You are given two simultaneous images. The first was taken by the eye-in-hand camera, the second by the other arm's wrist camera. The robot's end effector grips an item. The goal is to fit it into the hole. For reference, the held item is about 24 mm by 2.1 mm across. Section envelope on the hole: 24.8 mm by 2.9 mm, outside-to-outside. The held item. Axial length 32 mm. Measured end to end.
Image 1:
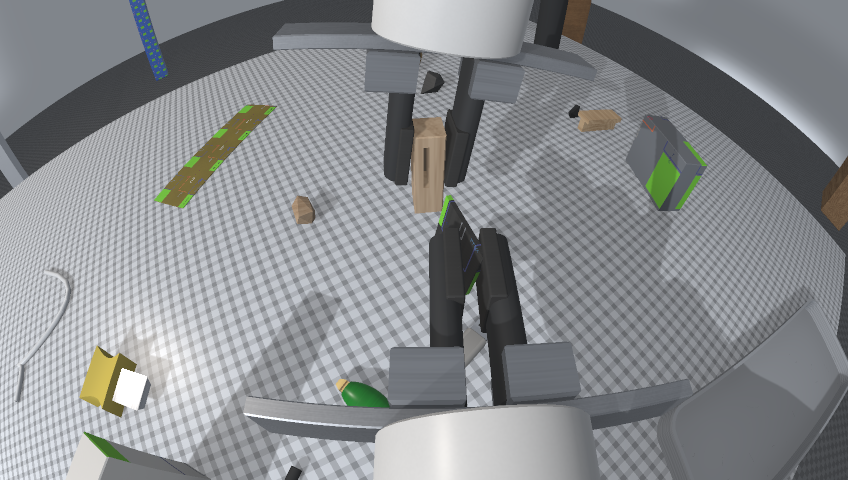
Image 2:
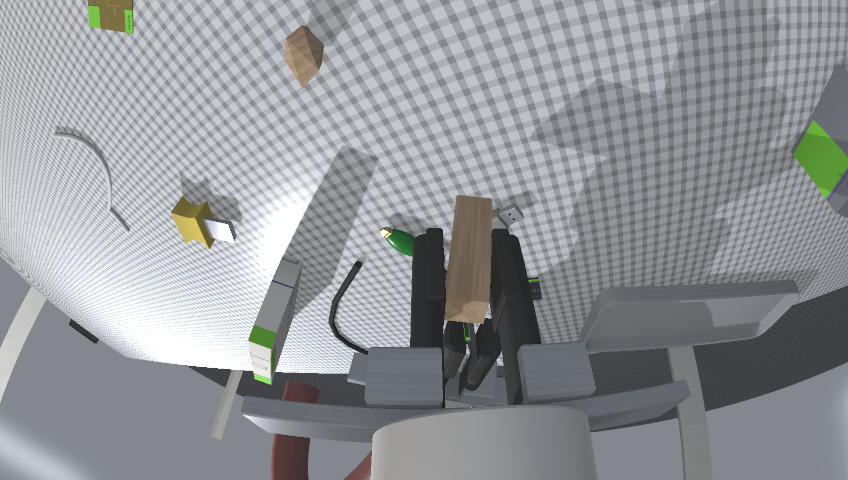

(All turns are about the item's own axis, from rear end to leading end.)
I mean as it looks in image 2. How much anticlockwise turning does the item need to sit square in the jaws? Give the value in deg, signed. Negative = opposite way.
-11
